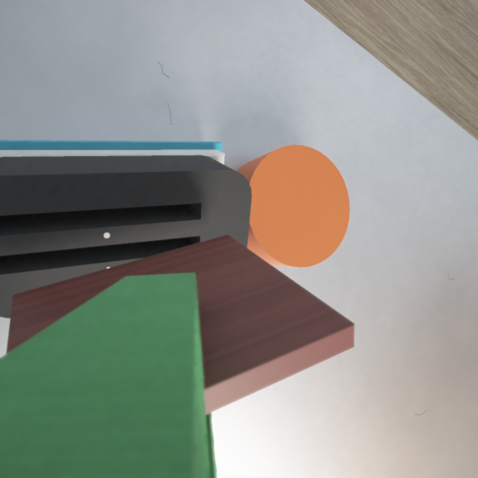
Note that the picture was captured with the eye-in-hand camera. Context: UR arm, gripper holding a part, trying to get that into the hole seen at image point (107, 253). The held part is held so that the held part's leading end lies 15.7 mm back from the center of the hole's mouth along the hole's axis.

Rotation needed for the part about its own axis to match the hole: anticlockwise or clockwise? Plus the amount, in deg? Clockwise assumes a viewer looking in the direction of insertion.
Clockwise, 10°

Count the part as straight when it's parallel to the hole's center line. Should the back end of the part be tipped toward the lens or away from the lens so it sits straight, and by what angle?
Away from the lens, 4°

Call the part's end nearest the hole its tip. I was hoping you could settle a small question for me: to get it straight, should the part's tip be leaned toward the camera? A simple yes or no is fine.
Yes

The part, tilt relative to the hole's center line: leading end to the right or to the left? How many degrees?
Left, 2°

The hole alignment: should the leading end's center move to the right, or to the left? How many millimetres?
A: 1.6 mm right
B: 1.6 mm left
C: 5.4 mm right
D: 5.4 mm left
D

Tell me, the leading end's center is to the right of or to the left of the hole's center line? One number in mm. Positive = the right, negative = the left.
+5.4

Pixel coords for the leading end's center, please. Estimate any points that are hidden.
[133, 269]

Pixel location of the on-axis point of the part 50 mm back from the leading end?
[183, 357]

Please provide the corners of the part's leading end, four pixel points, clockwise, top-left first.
[13, 294], [227, 234], [229, 250], [19, 312]

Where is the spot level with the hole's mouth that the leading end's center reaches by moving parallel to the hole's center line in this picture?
[124, 250]

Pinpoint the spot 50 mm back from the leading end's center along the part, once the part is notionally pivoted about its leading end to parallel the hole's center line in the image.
[181, 371]
